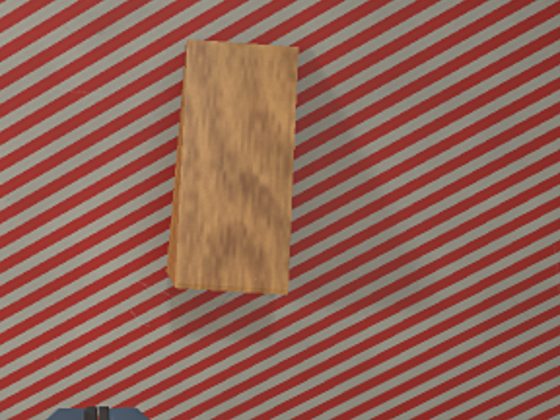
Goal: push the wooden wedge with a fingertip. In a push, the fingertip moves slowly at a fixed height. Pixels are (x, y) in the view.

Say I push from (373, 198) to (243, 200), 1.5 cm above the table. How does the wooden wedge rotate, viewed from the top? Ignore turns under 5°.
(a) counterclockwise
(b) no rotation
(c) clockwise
b
